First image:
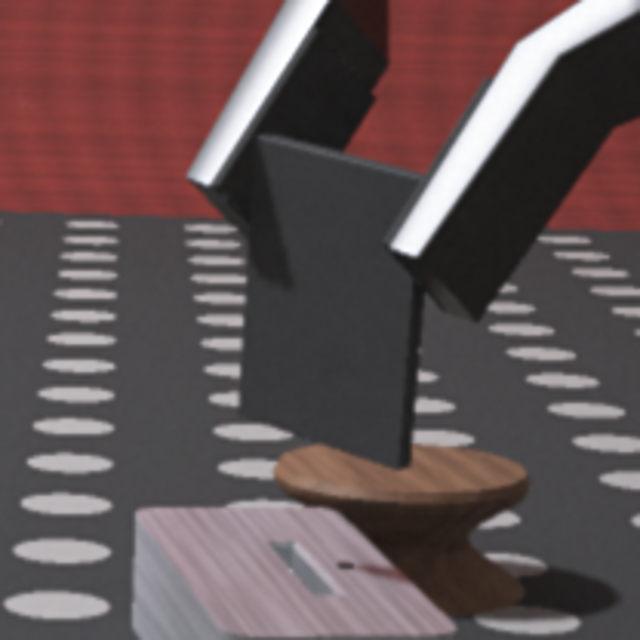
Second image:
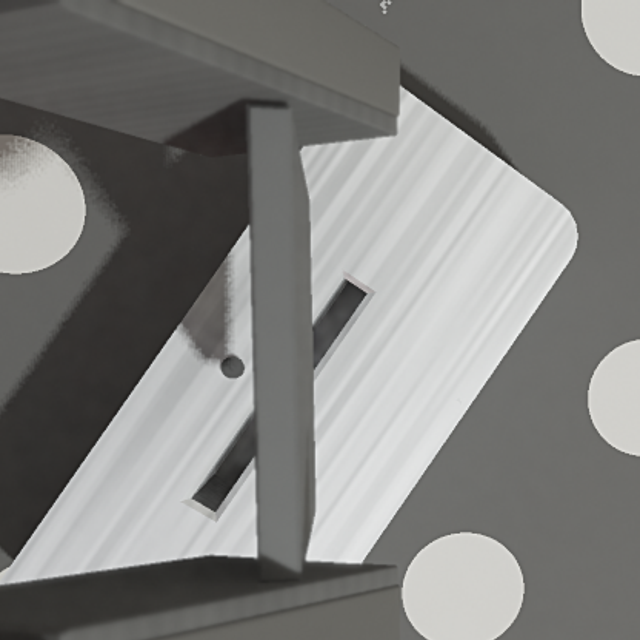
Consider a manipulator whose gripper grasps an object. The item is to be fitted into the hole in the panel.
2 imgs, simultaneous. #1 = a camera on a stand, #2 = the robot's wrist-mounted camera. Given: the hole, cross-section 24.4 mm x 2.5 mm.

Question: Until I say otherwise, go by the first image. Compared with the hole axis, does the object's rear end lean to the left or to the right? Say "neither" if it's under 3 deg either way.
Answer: neither

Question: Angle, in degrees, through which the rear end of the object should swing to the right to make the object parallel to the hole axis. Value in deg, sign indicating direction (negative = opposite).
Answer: -1

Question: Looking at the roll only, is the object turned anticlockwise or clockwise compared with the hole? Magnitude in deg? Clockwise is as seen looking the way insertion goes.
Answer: 34 deg anticlockwise

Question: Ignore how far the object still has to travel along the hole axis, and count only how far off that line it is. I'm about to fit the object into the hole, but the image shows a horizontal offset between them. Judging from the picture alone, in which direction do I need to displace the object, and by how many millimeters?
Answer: Left, 1.3 mm.

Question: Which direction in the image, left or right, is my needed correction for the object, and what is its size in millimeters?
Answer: Left, 1.3 mm

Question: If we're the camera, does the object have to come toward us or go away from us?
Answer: away from us

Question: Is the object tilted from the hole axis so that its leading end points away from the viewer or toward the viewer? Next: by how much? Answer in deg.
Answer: 6 deg away

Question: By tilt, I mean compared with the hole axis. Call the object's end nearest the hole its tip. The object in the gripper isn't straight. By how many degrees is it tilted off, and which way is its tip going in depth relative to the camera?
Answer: 6°, tip away from the camera
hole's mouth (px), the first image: (305, 567)
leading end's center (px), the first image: (322, 441)
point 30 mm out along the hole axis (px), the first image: (316, 303)
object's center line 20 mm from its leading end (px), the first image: (334, 264)
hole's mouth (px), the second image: (279, 395)
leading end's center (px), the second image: (299, 356)
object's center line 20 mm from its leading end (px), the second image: (286, 351)
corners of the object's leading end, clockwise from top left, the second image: (281, 199), (310, 200), (316, 509), (288, 510)
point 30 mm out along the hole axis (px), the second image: (223, 447)
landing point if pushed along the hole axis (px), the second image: (316, 342)
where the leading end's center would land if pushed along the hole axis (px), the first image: (316, 580)

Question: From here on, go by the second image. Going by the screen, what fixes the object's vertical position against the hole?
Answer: Bring it lower

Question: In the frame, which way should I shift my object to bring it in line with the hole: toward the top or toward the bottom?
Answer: bottom
